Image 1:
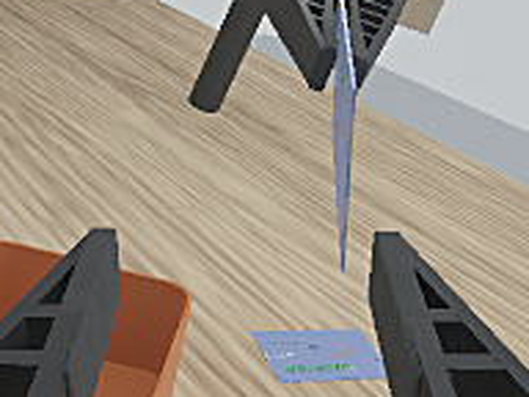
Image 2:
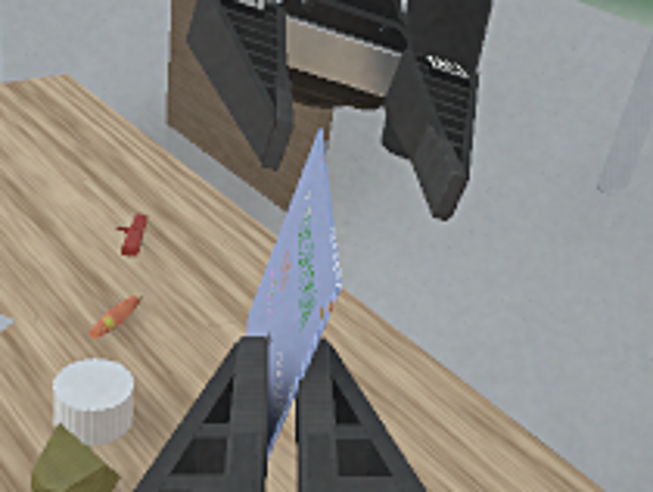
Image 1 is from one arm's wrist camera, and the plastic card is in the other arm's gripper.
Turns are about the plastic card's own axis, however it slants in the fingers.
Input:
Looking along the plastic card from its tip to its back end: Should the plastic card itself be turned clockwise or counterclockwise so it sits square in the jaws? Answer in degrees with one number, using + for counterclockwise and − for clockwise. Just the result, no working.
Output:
-19
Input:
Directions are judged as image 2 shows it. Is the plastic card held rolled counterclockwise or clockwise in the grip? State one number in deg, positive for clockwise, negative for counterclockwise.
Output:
19
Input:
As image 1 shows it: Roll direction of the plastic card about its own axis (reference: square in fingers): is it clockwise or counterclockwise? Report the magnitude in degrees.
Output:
19 degrees counterclockwise
